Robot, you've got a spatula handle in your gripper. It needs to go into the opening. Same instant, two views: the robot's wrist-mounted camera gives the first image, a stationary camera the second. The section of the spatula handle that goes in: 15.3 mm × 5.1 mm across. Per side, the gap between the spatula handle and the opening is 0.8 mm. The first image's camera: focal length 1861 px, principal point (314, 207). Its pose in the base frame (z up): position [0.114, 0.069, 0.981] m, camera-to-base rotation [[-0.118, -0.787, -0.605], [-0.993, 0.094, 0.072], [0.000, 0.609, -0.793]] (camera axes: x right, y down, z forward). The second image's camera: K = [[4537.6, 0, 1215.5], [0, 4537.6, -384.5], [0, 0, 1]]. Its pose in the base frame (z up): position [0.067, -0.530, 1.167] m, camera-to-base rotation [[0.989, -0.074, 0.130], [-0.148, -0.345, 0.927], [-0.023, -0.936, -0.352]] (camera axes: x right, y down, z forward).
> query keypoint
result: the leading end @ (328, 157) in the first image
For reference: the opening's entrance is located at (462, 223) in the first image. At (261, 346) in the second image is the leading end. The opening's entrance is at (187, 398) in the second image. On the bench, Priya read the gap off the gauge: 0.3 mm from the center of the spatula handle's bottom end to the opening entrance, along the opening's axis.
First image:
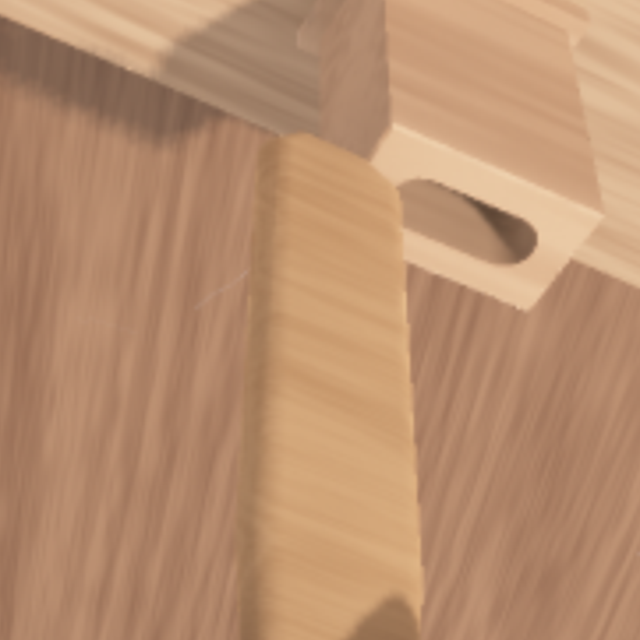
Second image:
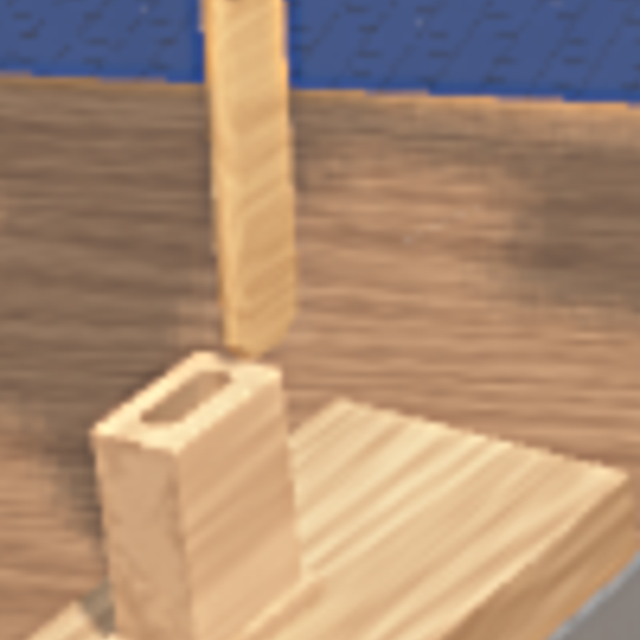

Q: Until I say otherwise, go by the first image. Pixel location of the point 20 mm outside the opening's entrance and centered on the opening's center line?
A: (476, 353)
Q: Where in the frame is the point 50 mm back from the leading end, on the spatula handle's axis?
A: (329, 510)
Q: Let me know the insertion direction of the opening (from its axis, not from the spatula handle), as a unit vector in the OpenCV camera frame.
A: [0.00, -0.61, 0.79]
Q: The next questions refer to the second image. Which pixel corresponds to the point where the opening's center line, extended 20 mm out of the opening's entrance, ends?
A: (172, 277)
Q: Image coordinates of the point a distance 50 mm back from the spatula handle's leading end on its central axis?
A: (245, 42)
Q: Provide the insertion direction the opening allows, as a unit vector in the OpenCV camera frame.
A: [0.02, 0.94, 0.35]
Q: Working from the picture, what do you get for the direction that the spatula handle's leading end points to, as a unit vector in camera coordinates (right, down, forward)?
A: [-0.02, 0.94, 0.35]
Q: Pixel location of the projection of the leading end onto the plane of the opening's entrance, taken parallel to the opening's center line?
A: (261, 348)
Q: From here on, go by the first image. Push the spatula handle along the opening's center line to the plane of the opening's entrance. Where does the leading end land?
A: (328, 155)
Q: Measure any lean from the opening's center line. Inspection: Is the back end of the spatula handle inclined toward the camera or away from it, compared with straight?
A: The back end is inclined 2.8° toward the camera.
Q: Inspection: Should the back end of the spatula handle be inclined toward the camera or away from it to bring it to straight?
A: The back end should be inclined 2.8° away from the camera.
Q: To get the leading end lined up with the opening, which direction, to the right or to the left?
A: right
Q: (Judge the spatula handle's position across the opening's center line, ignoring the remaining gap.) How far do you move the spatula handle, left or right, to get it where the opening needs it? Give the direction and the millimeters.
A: 13.1 mm right
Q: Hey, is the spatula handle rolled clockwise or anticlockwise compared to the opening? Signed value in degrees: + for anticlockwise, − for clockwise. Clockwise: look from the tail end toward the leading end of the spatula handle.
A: -0.3
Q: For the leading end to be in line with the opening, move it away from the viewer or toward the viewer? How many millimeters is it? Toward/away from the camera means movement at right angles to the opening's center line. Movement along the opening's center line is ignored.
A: away, 9.6 mm
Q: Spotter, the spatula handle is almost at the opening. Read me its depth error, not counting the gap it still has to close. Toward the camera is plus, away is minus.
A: +9.6 mm
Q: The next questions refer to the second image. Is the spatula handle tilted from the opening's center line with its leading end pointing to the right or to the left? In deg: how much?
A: left, 2.8°
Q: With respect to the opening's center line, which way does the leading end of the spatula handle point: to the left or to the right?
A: left
